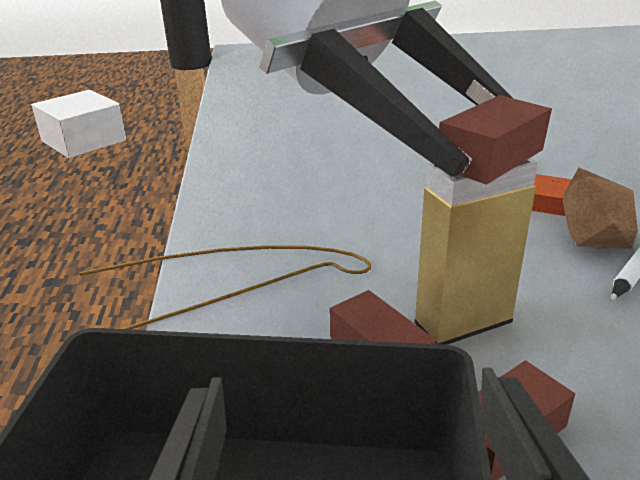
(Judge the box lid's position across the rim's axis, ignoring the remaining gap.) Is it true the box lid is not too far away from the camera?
Yes
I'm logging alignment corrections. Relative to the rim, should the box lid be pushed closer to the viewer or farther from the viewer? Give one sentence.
It should be pushed farther from the viewer.
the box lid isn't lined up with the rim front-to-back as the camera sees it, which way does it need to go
back, away from the camera
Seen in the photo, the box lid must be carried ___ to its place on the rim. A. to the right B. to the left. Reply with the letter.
B
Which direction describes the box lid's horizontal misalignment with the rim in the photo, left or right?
Right
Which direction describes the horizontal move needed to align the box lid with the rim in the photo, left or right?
Left
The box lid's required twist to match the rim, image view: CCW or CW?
CW
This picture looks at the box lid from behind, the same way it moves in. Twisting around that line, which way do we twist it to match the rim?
Clockwise.
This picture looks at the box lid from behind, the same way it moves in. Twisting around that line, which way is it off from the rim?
Counterclockwise.
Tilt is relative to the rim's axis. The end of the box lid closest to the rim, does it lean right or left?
It leans left.
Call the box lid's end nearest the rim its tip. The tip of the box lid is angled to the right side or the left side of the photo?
It is angled to the left side.
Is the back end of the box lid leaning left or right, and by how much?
Right, 2°
